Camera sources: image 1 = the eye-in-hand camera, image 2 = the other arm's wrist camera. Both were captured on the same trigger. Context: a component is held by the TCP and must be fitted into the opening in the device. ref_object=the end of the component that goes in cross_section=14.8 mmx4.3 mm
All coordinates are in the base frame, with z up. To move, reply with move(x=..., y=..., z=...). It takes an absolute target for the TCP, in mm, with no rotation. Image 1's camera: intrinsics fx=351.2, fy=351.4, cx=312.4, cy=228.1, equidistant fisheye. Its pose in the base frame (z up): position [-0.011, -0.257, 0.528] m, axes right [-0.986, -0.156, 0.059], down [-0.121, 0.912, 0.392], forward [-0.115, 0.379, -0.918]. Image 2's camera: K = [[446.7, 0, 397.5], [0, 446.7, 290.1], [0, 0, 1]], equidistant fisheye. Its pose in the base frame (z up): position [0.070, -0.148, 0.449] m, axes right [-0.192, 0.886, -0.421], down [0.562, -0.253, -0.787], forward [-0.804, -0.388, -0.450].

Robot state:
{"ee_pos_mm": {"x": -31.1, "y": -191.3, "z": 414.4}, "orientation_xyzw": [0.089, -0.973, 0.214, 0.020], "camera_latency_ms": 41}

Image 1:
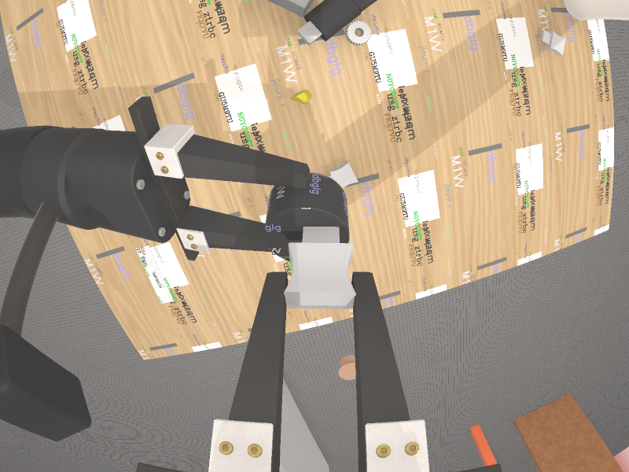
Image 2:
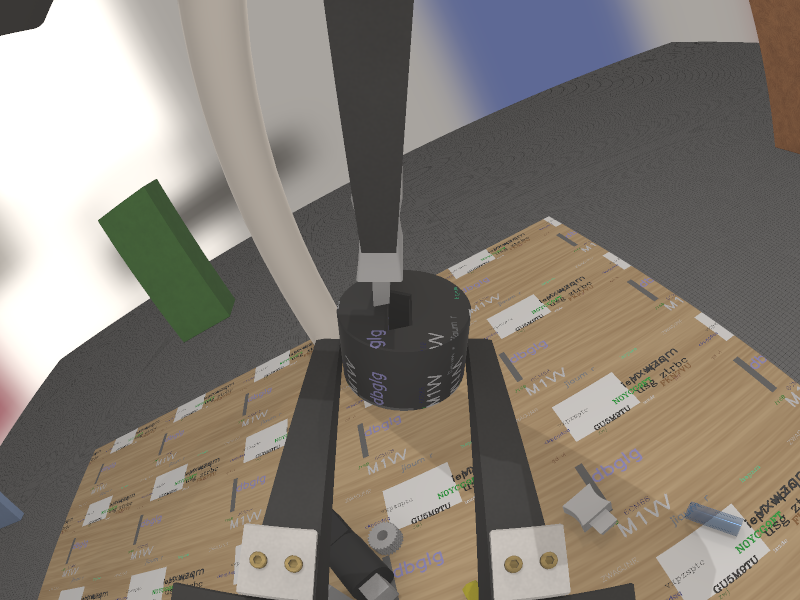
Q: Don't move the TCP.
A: move(x=-31.1, y=-191.3, z=414.4)
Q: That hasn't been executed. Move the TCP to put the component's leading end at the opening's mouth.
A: move(x=-24.2, y=-186.0, z=411.6)
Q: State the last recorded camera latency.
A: 41 ms
